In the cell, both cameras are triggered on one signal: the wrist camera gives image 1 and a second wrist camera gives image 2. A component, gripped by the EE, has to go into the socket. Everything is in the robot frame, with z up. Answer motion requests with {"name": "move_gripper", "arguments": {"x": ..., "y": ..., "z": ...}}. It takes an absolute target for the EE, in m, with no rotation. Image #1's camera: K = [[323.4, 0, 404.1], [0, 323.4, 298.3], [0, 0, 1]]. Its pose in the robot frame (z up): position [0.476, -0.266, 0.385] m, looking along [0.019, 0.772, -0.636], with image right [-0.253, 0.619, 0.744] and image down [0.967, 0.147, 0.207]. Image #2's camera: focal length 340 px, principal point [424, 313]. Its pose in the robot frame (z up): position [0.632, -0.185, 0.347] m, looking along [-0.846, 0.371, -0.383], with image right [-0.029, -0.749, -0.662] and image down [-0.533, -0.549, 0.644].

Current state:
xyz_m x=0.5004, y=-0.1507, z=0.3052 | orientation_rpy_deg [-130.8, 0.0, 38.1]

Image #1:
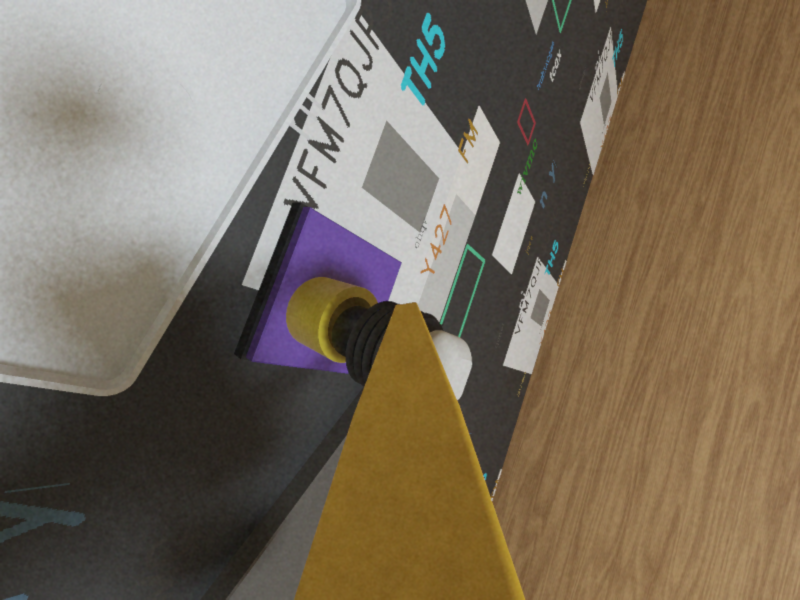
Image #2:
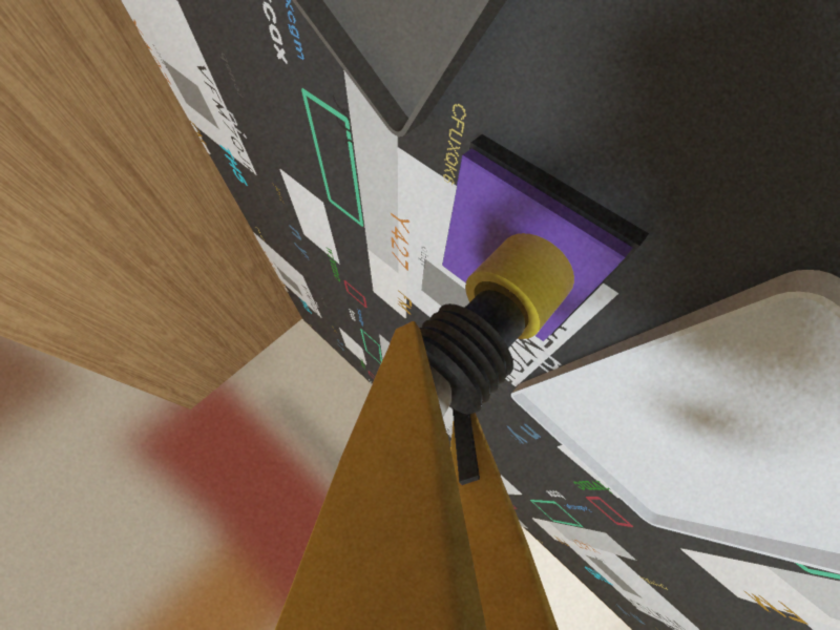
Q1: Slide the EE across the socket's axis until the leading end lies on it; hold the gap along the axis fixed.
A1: {"name": "move_gripper", "arguments": {"x": 0.4985, "y": -0.1482, "z": 0.3052}}
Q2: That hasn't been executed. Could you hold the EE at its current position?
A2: {"name": "move_gripper", "arguments": {"x": 0.5004, "y": -0.1507, "z": 0.3052}}
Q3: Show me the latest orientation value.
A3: [-130.8, 0.0, 38.1]
